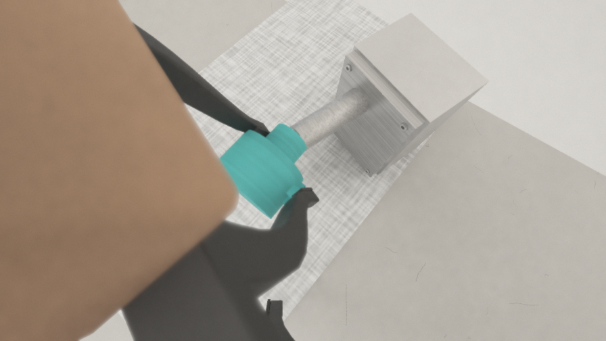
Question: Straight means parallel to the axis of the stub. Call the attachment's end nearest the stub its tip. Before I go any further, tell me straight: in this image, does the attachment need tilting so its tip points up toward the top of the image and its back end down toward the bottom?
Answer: No
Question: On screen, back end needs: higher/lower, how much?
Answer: Higher, 15°
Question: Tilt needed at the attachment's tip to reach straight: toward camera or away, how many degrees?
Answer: Toward, 5°
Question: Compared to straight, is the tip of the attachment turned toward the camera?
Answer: No
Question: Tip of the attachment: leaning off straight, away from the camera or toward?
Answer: Away
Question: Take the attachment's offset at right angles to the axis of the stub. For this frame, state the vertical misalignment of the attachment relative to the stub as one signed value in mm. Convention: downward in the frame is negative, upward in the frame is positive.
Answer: +2.7 mm
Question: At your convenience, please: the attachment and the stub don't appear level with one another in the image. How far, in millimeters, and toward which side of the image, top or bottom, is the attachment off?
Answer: Toward the top, 2.7 mm
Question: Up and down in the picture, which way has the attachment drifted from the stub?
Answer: Up
